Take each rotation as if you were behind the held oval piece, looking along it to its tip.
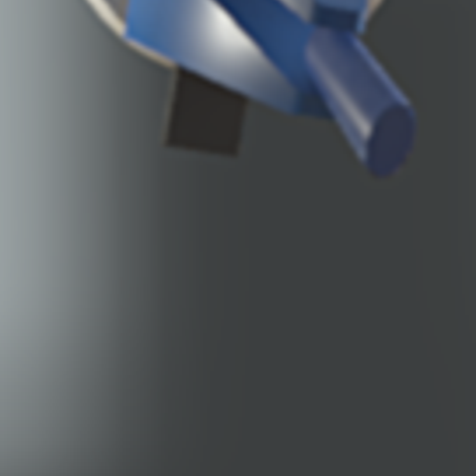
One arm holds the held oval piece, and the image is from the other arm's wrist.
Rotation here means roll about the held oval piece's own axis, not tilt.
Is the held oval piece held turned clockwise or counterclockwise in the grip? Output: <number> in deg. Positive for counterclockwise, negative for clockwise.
7.1
